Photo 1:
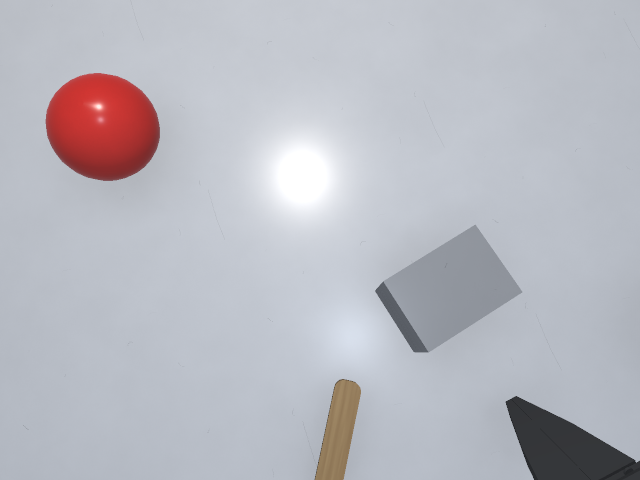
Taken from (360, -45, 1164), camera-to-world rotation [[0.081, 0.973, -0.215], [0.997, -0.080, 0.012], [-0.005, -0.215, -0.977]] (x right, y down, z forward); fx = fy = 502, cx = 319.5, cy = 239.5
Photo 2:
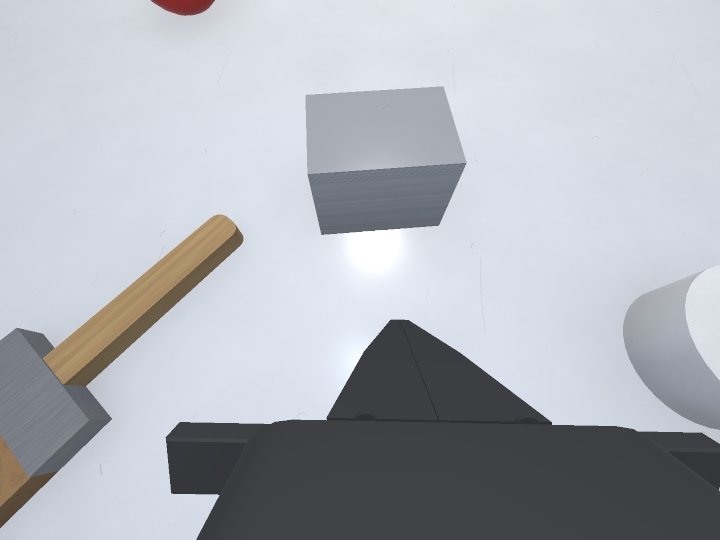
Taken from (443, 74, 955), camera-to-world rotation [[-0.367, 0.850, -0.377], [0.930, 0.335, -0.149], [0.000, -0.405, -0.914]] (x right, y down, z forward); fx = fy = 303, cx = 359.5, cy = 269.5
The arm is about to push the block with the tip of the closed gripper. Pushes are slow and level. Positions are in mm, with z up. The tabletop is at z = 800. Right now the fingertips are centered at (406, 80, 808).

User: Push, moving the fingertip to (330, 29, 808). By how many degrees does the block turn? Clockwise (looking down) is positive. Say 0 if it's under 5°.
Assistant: 25
